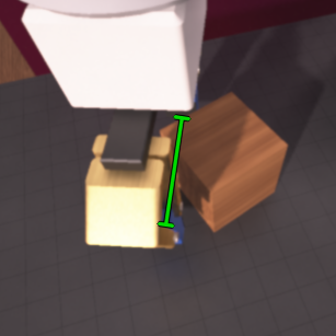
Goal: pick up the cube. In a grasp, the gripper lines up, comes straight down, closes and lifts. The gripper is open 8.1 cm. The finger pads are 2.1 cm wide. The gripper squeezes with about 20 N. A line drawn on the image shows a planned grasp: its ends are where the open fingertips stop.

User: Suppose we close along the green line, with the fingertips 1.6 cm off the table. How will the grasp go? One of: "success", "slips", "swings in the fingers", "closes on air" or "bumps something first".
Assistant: slips
